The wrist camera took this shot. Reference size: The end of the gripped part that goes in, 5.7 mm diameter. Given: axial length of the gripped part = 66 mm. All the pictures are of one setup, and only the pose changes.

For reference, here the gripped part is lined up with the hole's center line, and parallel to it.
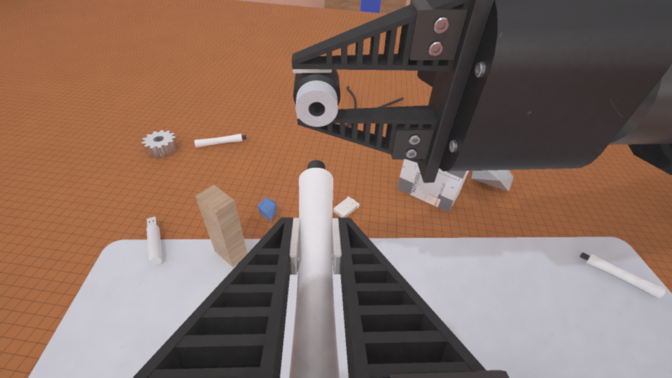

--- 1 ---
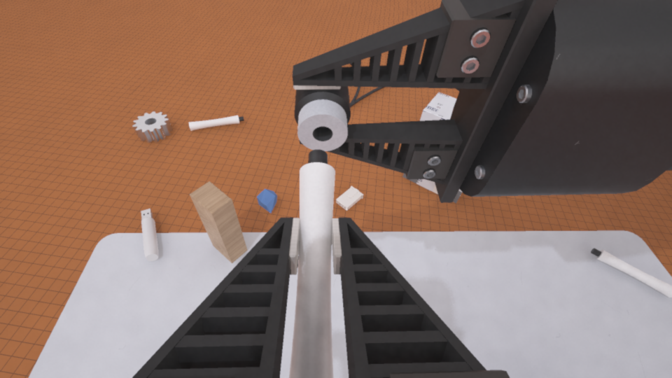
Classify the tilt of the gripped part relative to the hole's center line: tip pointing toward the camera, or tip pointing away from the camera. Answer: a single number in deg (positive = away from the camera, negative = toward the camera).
-8.7
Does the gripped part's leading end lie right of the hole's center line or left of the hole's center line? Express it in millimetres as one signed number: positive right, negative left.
-1.5

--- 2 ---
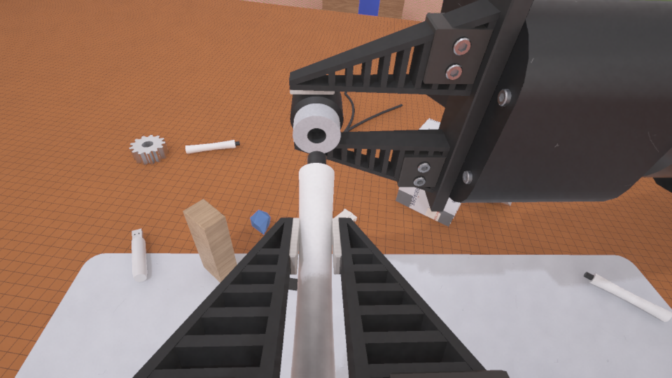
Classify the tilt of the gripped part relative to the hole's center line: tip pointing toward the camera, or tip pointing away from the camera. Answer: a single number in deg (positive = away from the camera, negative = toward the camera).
-12.0
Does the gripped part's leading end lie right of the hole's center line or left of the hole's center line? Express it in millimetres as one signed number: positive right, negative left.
0.1

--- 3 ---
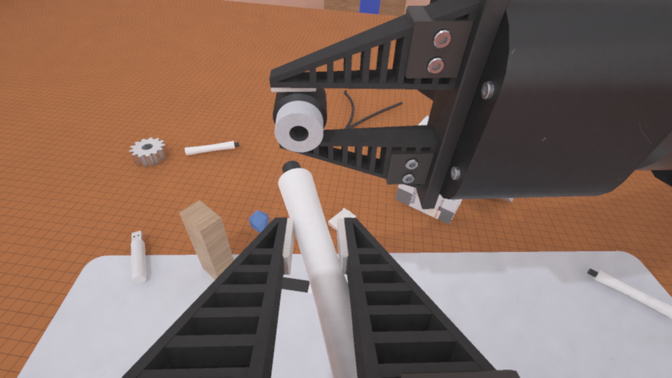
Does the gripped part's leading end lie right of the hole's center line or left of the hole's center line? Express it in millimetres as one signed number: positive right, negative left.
-1.7

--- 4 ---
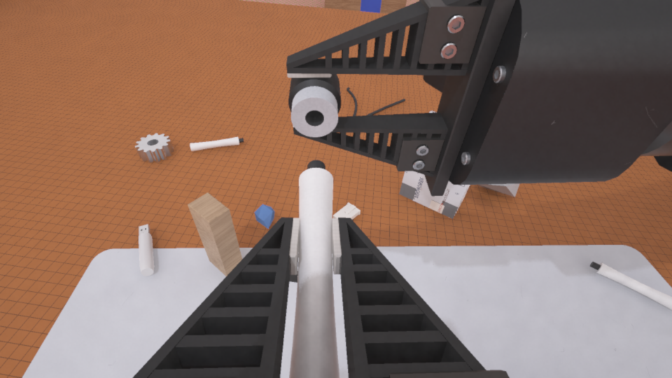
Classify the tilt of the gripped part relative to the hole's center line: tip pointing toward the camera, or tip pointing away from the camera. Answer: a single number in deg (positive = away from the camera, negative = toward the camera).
0.0
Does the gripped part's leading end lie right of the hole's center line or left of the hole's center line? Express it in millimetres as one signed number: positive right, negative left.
0.7

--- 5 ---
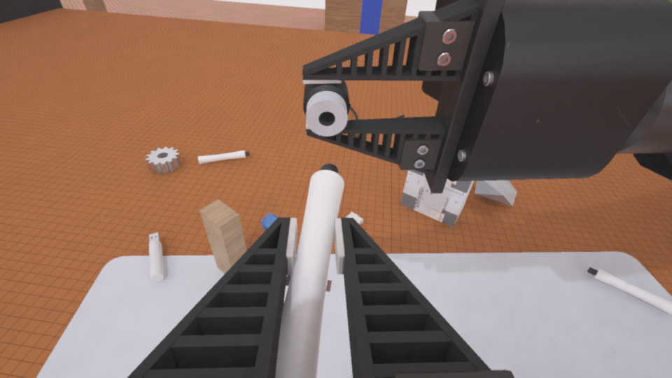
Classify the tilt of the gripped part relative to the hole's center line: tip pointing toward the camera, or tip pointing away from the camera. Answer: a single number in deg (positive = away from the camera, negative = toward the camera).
0.7
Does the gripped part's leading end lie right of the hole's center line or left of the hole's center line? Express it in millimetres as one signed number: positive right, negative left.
0.3

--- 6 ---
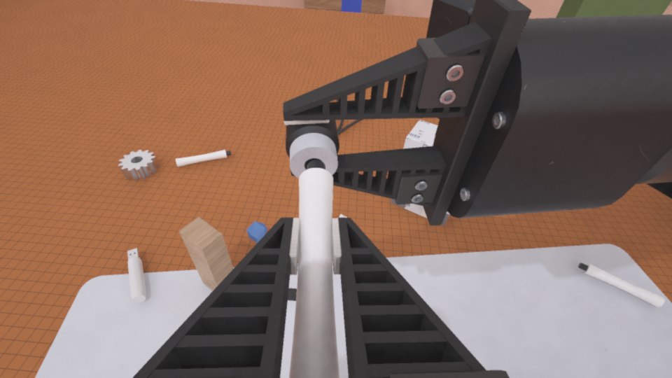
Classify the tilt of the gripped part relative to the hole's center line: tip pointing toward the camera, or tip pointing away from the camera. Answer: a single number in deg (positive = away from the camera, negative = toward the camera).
0.7
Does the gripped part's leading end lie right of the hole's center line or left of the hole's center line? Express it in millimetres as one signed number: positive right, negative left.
0.7

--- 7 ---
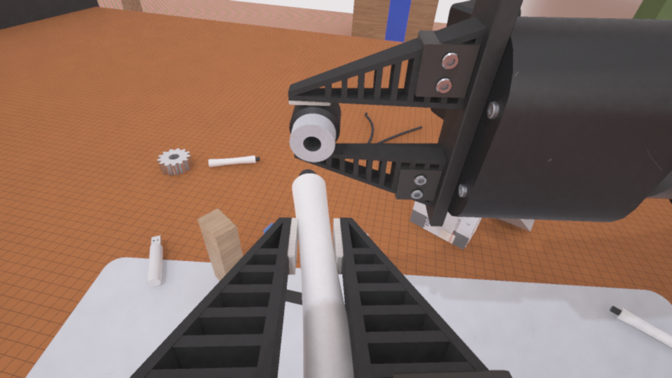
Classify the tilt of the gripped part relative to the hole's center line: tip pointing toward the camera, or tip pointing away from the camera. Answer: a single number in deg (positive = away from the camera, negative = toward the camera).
8.1
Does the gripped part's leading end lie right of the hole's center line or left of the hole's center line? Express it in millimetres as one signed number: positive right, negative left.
0.3
